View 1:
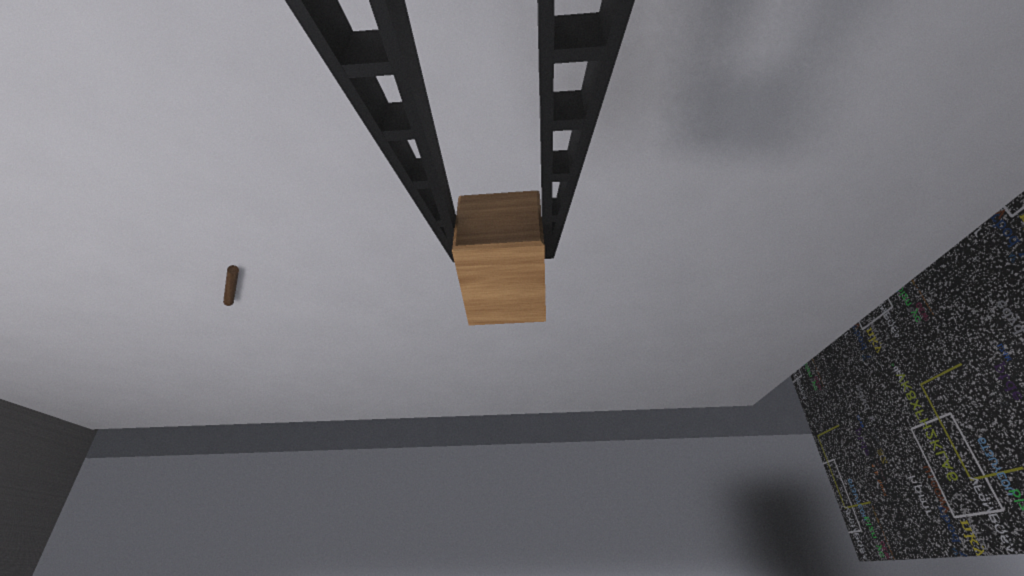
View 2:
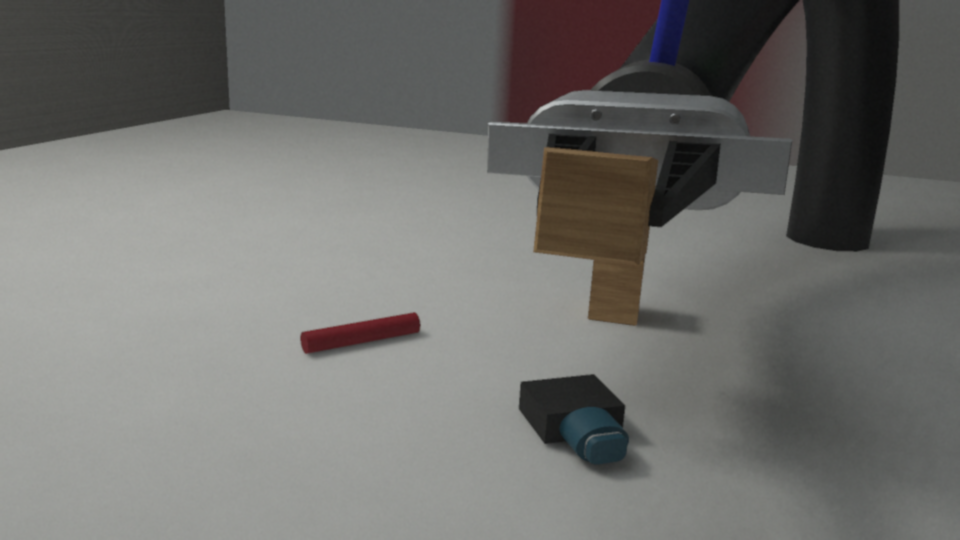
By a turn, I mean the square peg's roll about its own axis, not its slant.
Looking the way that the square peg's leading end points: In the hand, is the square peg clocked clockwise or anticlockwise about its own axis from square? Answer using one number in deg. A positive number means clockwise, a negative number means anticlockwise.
-1.5
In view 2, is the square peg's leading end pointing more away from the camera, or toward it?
toward
